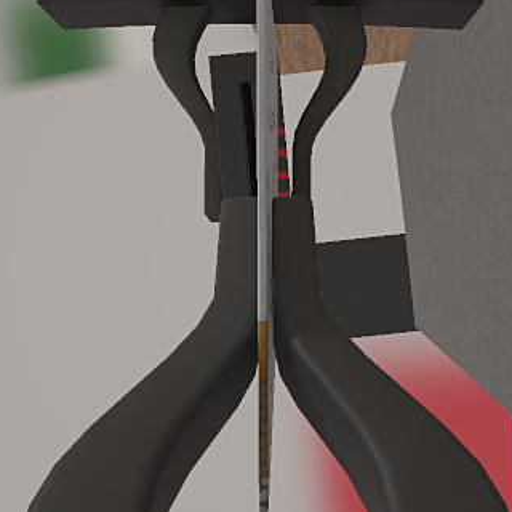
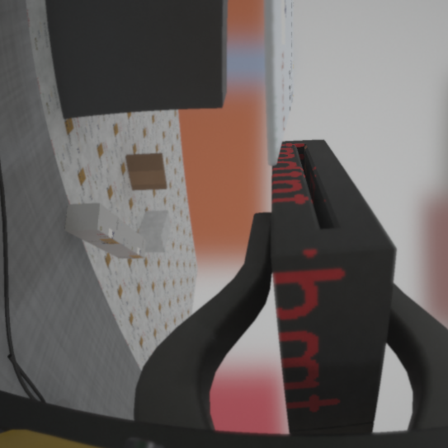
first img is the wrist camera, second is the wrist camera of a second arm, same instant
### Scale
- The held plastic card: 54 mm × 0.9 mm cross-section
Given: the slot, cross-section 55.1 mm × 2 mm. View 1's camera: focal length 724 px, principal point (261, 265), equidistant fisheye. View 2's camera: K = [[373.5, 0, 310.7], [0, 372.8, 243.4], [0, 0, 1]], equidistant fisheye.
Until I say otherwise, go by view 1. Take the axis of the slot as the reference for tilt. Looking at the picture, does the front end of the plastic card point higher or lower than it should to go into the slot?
lower
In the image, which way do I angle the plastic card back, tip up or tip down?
Tip up
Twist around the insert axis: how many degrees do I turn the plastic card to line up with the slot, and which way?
5°, counterclockwise
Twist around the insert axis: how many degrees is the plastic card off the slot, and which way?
5°, clockwise
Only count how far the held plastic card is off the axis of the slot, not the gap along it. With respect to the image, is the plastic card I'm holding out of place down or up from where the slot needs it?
up
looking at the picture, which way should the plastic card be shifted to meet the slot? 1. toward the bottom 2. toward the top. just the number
1
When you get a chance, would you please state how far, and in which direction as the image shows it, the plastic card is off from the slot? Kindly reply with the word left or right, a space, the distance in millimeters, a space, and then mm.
right 3.9 mm
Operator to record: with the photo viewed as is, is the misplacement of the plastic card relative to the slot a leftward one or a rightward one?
Rightward
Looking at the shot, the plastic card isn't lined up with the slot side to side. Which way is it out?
Right
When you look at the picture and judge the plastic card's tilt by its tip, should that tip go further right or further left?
The tip should go further left.
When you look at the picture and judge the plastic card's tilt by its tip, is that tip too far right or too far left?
The tip is too far right.
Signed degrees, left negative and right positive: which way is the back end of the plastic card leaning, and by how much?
-2°
